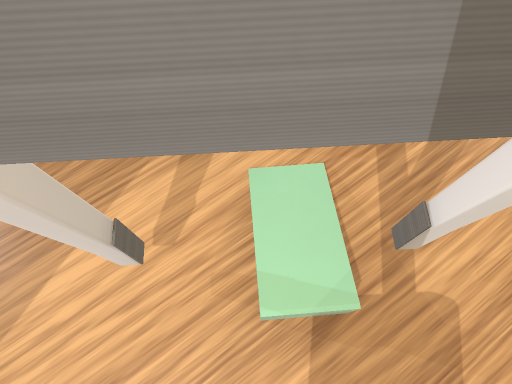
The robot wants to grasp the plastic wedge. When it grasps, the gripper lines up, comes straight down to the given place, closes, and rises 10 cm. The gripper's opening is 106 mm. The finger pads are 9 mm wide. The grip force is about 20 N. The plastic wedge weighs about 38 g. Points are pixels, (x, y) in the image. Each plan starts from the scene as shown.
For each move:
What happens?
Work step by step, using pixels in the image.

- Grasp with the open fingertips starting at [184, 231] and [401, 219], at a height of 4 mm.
Way in: clear.
The fingers overlap it by 10 mm from their tips.
Width at the pads: 39 mm
Once gripped, the pads press on it head-on.
Weight: about 38 g
Center of mass: [298, 252], 14 mm horizontally from the middle of where it's gripped
The pads can hold that.
Answer: It's held firmly, and lifts cleanly.

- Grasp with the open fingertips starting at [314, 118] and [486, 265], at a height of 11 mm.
Way in: clear.
Between the pads: nothing. They close 25 mm to the side of it.
Answer: The fingers miss it, and close on air.

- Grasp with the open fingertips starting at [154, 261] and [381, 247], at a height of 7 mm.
Way in: clear.
The fingers overlap it by 11 mm from their tips.
Width at the pads: 39 mm
Once gripped, the pads press on it head-on.
Weight: about 38 g
Center of mass: [298, 252], 0 mm horizontally from the middle of where it's gripped
The pads can hold that.
Answer: It's held firmly, and lifts cleanly.

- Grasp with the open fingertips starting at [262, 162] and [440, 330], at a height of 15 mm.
Way in: clear.
The fingers overlap it by 3 mm from their tips.
They meet a corner or a slope.
That's too steep for friction to hold.
Answer: It slips out of the fingers as they lift.

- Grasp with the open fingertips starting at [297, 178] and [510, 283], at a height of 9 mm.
Way in: clear.
The fingers overlap it by 2 mm from their tips.
They meet a corner or a slope.
That's too steep for friction to hold.
Answer: It slips out of the fingers as they lift.
